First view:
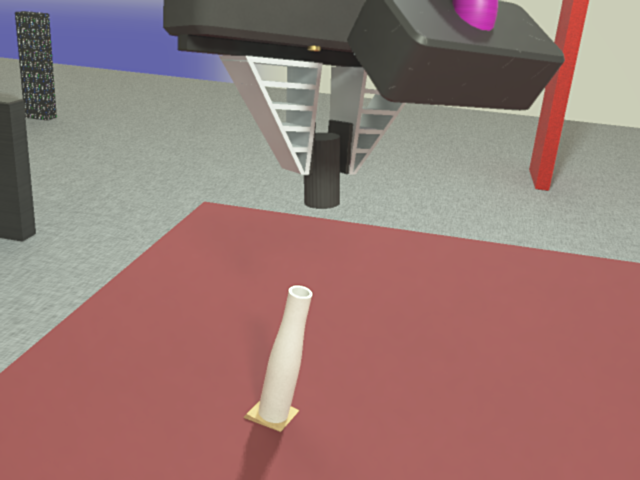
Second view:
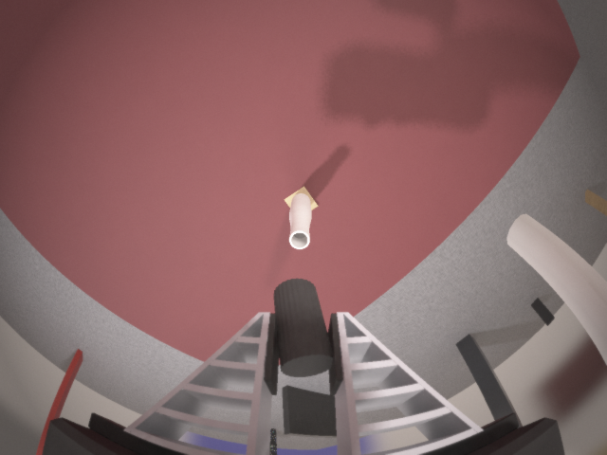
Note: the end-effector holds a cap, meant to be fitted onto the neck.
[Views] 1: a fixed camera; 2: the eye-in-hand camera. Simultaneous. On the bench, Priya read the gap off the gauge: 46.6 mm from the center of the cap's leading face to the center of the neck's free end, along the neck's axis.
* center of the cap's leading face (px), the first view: x=322, y=203
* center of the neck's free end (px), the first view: x=300, y=291
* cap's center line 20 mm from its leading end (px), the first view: x=321, y=160
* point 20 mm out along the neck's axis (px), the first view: x=308, y=255
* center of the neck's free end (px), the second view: x=299, y=240
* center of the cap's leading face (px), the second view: x=294, y=293
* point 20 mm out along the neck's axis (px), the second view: x=298, y=258
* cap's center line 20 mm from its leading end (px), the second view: x=302, y=338
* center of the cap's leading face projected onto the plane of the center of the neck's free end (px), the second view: x=297, y=241
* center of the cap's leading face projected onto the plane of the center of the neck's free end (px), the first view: x=302, y=291

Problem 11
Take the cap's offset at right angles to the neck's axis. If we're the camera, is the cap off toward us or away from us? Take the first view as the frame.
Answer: away from us

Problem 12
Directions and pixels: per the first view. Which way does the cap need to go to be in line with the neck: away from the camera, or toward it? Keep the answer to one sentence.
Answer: It needs to go toward the camera.

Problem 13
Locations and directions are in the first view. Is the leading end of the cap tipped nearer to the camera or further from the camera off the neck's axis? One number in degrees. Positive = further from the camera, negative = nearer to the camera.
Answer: -4

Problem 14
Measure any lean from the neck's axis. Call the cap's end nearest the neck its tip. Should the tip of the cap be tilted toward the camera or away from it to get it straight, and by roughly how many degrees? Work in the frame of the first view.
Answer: Away from the camera, 4°
